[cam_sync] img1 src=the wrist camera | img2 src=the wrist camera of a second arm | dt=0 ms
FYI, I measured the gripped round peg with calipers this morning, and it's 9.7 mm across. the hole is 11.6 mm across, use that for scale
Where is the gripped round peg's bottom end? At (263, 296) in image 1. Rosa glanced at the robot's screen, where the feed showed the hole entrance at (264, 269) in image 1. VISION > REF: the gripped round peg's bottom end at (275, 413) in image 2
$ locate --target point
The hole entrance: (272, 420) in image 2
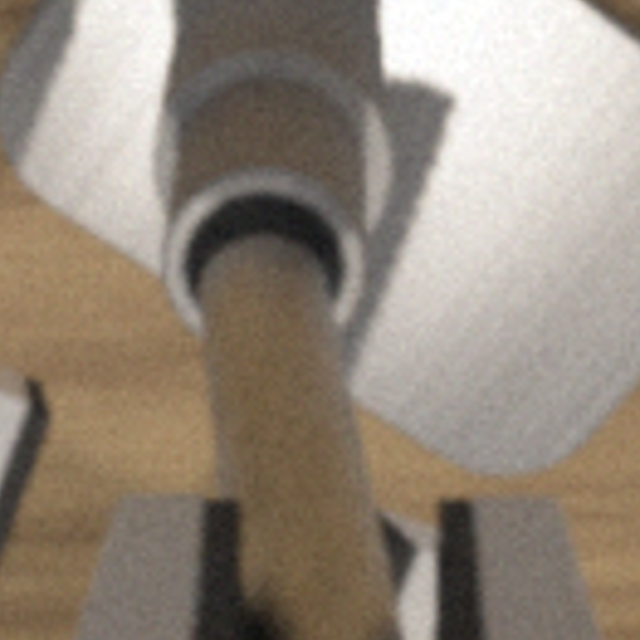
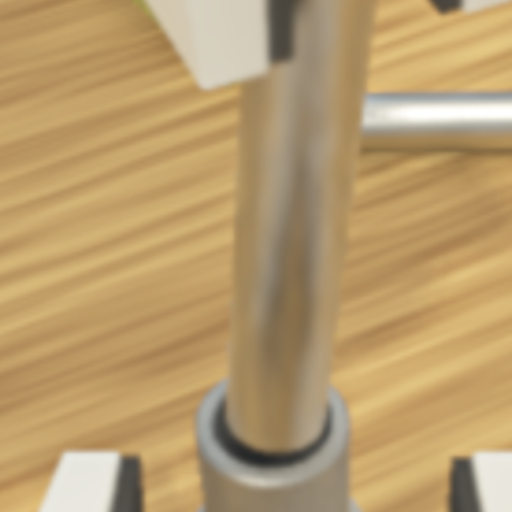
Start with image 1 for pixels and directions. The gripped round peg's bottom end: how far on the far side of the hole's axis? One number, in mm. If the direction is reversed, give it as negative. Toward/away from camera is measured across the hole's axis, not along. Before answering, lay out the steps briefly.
Image 1: tip at (263, 296), hole at (264, 269)
Image 2: tip at (275, 413), hole at (272, 420)
Let g be the gap along the axis, d the offset away from image 1's camera, and s the offset to the right in image 1
s ≈ 0.1 mm
In image 1 it looks 2.0 mm out along the axis: 0.41 g + 0.91 d = 2.0
In image 2 it looks 0.7 mm out along the axis: 0.65 g - 0.73 d + 0.21 s = 0.7
Solving: g = 2.3 mm, d = 1.1 mm
Answer: 1.1
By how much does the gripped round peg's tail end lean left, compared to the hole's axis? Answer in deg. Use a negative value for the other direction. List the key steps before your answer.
Tip at (263, 296)
30 mm back along its center line: (296, 499)
If it were straight, that would be at (250, 499)
The difference has a component of 46.1 px right
At about 15.74 px/mm, that's 46.1 / 15.74 = 2.9 mm
Its tail end leans asin(2.9 / 30) = 6° that way, so its tip points left
Answer: -6
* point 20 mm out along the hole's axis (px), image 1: (256, 393)
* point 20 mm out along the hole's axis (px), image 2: (264, 271)
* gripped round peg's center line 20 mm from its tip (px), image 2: (289, 255)
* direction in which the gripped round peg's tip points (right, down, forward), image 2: [-0.07, 0.58, 0.81]
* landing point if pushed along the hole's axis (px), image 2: (276, 429)
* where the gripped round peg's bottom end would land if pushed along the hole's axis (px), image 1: (264, 283)
